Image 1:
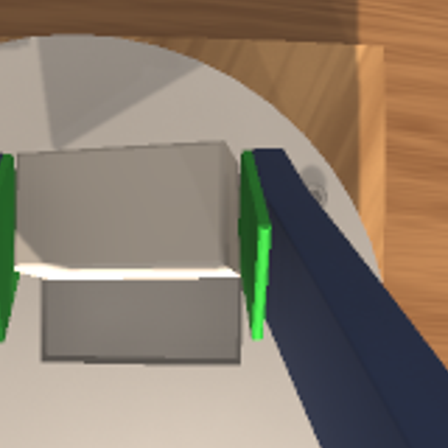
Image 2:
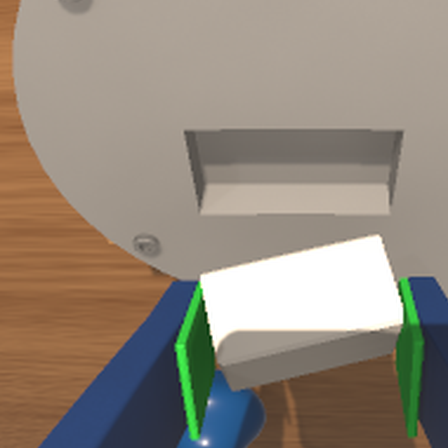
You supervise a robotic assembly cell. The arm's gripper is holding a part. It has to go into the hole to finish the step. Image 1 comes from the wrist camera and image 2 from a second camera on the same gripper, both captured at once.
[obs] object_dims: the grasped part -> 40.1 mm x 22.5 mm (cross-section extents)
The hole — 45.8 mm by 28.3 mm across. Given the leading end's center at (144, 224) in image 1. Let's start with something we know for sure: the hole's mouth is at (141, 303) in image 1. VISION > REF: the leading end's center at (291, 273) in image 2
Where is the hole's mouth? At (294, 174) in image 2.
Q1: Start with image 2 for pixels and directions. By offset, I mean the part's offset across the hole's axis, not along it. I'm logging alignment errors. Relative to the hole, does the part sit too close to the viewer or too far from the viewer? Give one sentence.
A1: It sits too far from the viewer.
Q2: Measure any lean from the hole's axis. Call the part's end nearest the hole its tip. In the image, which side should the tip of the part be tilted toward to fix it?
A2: Right
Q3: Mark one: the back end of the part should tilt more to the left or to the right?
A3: left
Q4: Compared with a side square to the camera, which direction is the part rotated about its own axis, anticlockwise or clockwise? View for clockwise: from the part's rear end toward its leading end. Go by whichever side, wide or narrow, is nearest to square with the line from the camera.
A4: Clockwise
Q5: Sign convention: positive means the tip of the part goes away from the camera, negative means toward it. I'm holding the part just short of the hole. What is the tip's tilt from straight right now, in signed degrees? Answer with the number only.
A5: -9
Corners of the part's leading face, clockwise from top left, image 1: (58, 180), (236, 171), (237, 273), (56, 276)
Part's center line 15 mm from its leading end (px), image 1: (124, 212)
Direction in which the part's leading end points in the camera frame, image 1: [0.22, 0.16, 0.96]
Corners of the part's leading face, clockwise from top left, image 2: (203, 273), (374, 234), (367, 273), (216, 308)
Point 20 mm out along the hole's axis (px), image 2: (292, 245)
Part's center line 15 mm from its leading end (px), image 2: (306, 332)
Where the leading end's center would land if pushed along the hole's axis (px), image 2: (292, 223)
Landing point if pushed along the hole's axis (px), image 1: (145, 224)
